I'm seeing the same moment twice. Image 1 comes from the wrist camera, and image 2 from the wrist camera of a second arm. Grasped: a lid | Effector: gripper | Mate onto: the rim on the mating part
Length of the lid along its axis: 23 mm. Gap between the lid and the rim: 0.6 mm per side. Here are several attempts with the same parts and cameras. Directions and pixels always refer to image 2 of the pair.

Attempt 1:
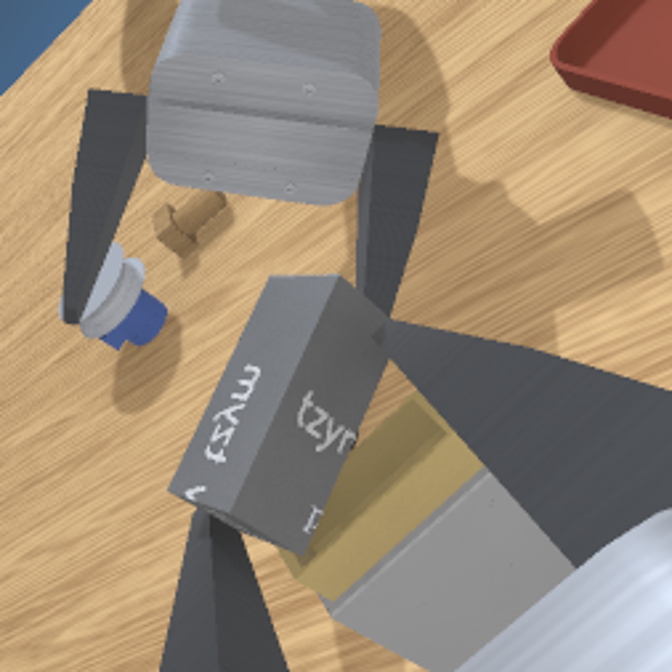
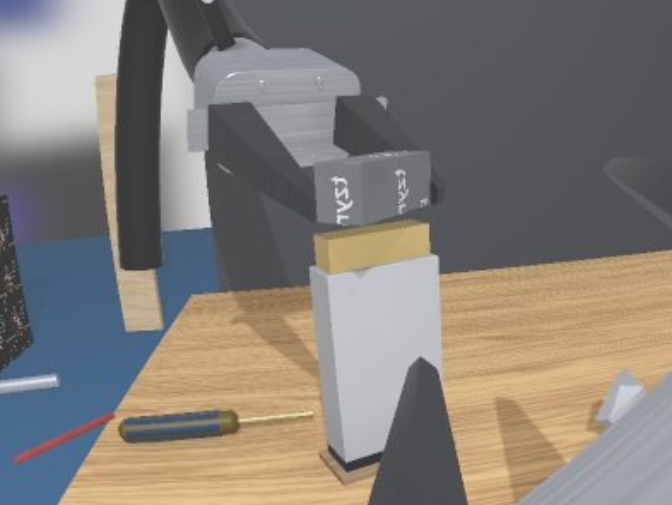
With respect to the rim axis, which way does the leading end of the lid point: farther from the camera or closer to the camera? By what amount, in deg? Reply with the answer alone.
0°
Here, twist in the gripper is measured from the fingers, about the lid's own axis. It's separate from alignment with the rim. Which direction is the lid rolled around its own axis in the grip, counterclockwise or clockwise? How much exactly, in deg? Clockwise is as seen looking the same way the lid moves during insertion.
30° counterclockwise
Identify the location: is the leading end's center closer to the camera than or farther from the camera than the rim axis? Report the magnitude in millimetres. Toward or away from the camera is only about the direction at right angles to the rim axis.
10.0 mm closer
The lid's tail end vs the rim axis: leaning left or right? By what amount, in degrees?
1° right
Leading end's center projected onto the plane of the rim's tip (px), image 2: [379, 233]
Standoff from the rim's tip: 8.5 mm

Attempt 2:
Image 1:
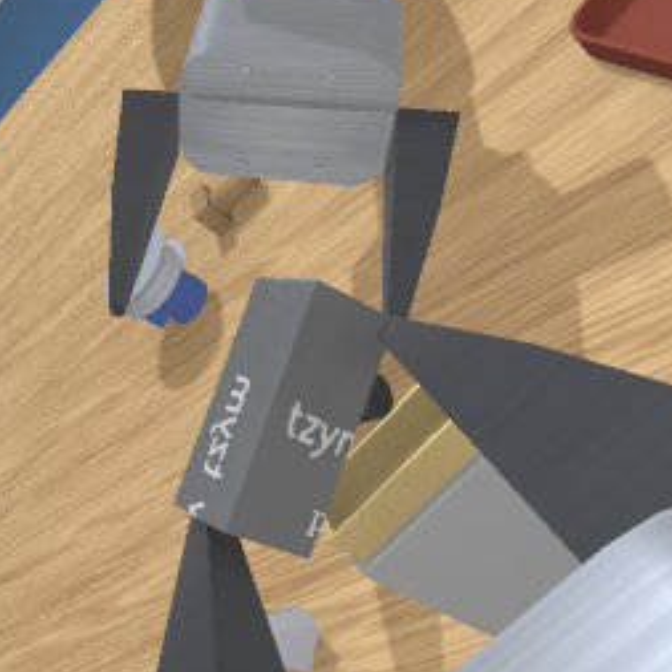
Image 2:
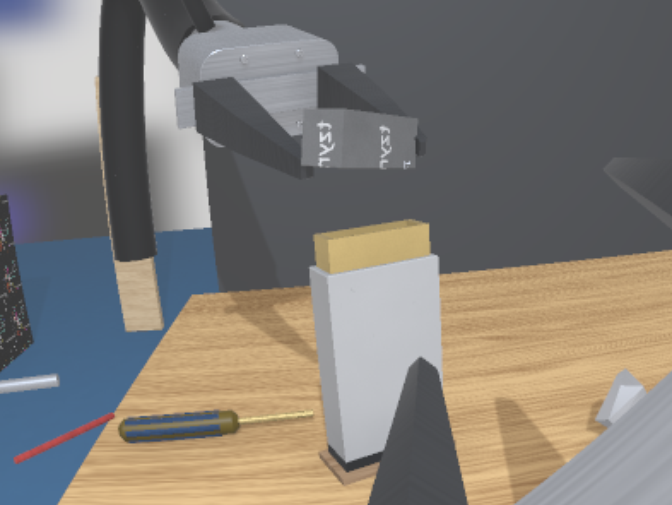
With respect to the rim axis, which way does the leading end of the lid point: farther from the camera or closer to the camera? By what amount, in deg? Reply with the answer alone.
3° closer
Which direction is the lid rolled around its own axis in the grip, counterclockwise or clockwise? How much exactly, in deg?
25° counterclockwise
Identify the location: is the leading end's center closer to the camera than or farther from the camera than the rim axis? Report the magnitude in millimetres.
5.8 mm farther
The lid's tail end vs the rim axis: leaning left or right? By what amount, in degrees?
6° right
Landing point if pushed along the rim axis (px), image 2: [365, 226]
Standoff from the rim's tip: 26.2 mm

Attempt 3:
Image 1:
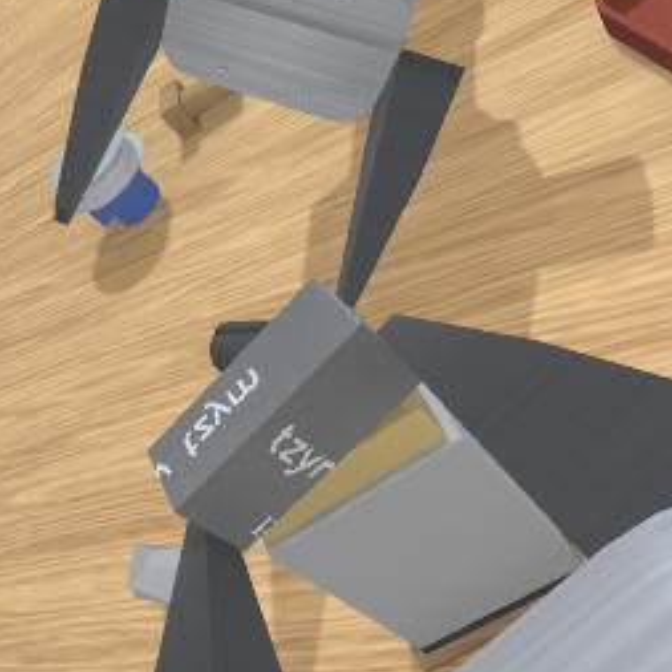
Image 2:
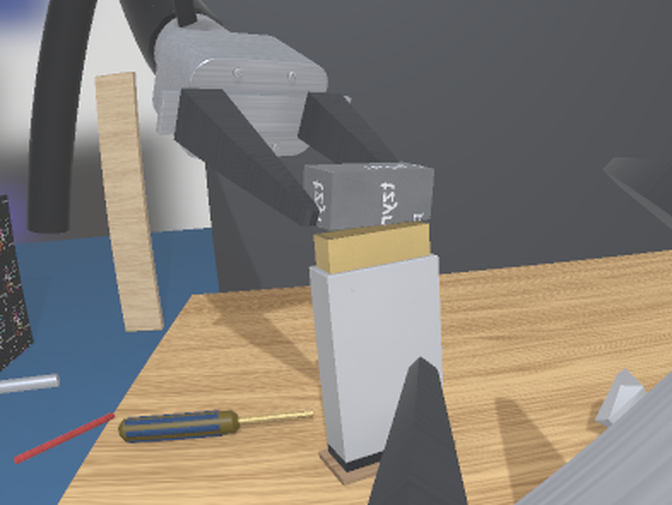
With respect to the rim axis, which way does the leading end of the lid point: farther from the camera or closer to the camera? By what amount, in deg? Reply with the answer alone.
3° farther
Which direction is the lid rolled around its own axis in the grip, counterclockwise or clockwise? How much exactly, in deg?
0°
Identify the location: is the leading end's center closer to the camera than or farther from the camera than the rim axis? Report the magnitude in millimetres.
1.8 mm farther
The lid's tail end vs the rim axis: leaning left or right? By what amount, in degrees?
7° right
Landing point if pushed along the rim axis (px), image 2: [368, 228]
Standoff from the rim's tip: 3.7 mm

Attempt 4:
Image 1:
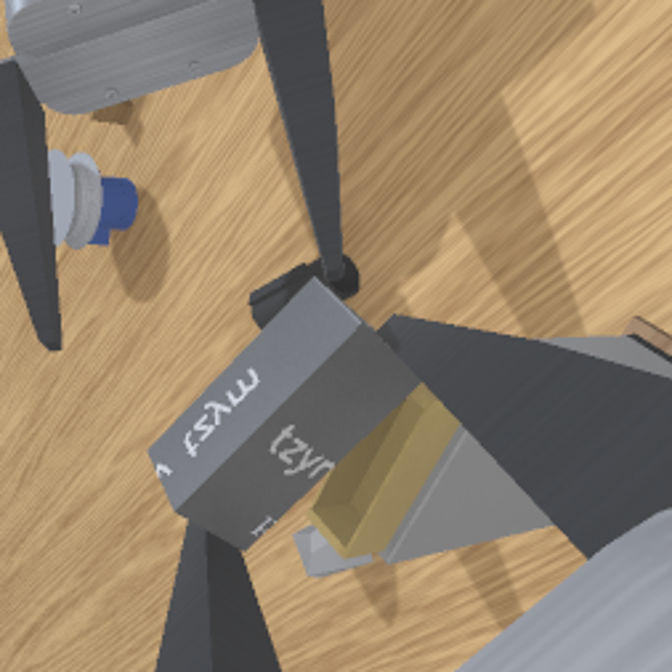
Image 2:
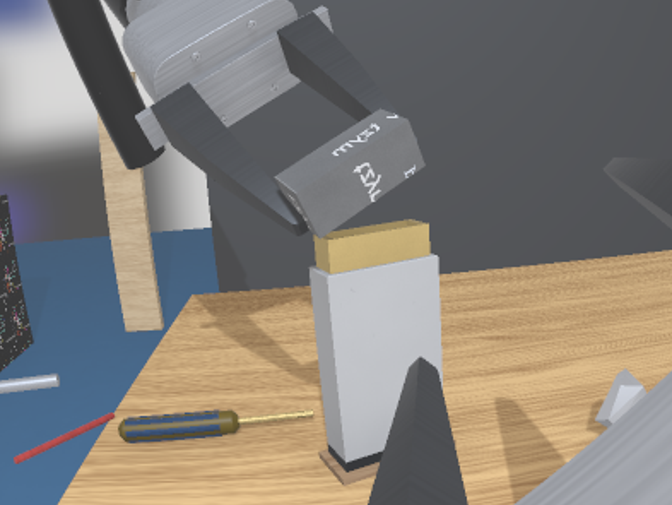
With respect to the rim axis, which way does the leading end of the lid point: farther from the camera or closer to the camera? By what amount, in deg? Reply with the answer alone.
26° farther
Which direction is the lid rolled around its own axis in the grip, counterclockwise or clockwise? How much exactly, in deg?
0°
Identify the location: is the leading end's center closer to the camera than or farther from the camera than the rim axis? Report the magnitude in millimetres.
5.9 mm closer
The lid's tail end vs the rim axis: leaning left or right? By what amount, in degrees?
17° left
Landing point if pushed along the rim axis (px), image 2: [364, 232]
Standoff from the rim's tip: 16.4 mm
